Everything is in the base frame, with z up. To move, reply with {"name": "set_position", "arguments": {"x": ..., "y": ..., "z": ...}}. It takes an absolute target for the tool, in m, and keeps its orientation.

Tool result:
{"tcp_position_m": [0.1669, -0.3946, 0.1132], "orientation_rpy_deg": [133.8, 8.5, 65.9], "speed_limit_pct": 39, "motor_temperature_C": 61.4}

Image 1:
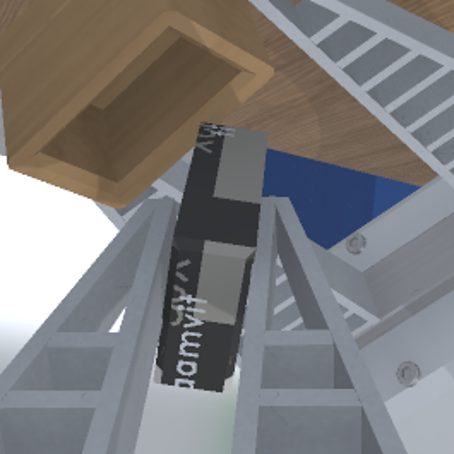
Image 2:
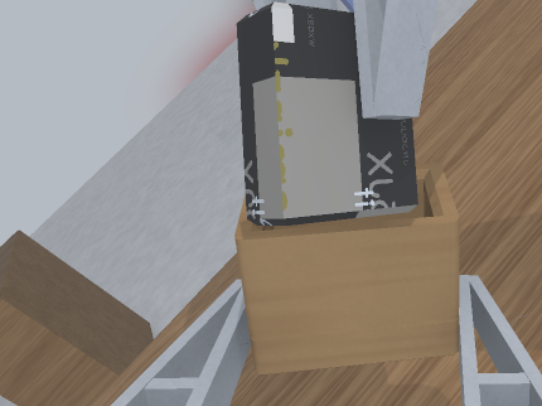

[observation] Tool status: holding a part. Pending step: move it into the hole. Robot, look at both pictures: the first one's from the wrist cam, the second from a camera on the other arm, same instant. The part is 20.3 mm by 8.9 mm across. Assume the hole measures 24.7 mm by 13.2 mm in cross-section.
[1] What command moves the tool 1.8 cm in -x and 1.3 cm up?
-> {"name": "set_position", "arguments": {"x": 0.1489, "y": -0.3946, "z": 0.1262}}
